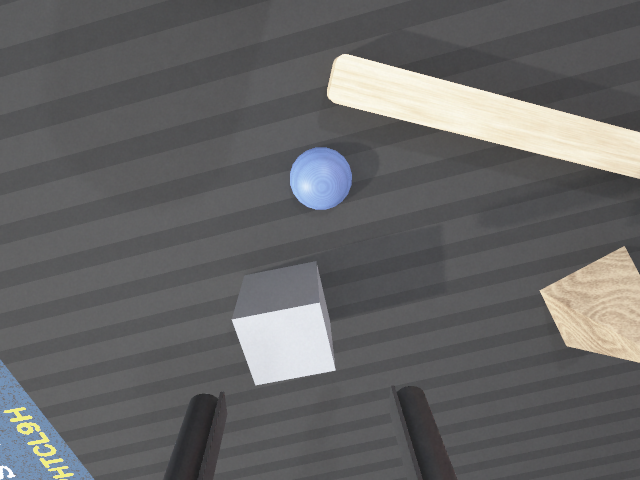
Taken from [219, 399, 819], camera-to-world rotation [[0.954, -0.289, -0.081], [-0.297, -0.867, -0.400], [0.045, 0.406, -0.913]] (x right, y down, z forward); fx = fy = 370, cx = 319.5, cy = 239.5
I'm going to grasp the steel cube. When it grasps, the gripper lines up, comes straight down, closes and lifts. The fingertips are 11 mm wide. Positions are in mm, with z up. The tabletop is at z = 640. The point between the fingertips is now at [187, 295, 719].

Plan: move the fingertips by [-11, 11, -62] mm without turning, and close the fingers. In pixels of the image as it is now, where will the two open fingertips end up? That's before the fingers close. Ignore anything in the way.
[220, 294] and [337, 291]

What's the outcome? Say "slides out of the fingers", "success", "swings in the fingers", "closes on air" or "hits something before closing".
success

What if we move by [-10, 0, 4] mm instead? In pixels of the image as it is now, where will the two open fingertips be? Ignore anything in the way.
[197, 418] and [364, 411]

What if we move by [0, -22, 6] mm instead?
[245, 454] and [404, 447]

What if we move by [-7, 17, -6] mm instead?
[190, 361] and [355, 356]
